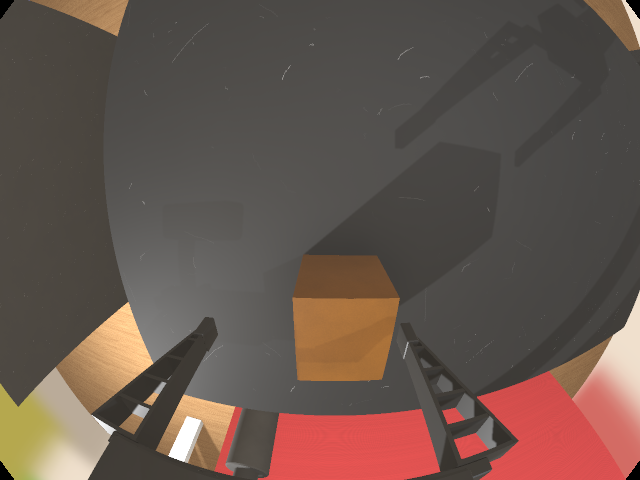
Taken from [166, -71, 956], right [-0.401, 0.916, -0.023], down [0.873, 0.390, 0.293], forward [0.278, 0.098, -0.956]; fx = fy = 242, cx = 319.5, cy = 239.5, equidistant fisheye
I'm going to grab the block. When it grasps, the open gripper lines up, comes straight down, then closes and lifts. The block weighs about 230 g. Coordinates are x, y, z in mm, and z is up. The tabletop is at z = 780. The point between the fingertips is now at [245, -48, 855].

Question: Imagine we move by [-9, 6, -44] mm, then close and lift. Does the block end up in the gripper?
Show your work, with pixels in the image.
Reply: Open fingertips: [250, 283] and [395, 285]
Their height above the table: 32 mm
Way in: clear.
The fingers overlap it by 33 mm from their tips.
Width at the pads: 58 mm
Once gripped, the pads press on it about 5° from head-on.
Weight: about 230 g
Center of mass: [340, 315], 24 mm horizontally from the middle of where it's gripped
The pads can hold that.
Answer: Yes

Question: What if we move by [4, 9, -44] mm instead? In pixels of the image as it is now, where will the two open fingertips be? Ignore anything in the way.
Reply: [249, 299] and [389, 301]

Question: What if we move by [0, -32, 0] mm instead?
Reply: [168, 301] and [344, 314]

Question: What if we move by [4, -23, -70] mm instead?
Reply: [223, 267] and [347, 270]

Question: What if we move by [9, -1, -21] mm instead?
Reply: [225, 316] and [381, 321]

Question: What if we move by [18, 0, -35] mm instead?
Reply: [230, 315] and [371, 320]

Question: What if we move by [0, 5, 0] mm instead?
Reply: [224, 330] and [404, 334]

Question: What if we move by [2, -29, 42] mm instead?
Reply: [132, 352] and [357, 384]
